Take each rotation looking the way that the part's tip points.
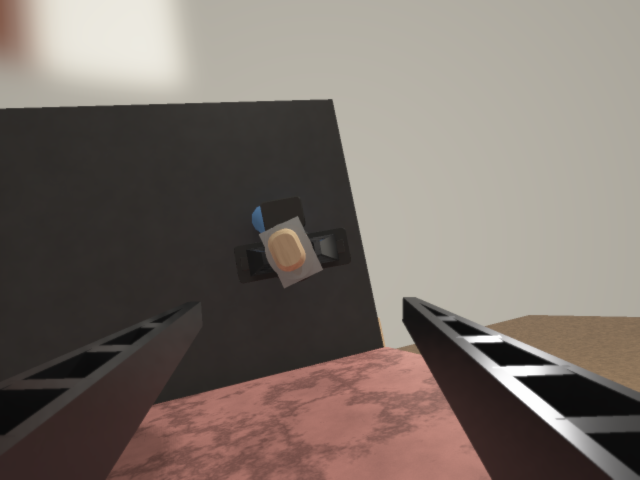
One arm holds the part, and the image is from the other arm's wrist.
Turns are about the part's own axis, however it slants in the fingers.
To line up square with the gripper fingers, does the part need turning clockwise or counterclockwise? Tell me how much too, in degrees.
15° counterclockwise
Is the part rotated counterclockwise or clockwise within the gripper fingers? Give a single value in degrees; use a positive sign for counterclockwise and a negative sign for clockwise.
-15
